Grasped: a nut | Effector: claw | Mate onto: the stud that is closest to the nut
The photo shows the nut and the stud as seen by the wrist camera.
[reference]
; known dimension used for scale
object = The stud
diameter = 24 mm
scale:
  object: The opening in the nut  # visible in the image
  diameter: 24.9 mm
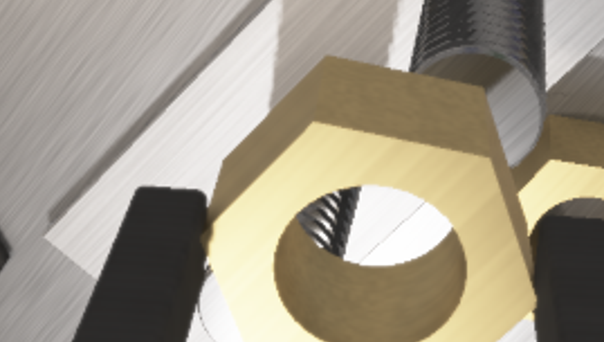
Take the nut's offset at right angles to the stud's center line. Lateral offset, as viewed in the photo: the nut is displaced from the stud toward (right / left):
Left

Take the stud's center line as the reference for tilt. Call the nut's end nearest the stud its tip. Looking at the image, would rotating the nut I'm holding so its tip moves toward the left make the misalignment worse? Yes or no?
Yes
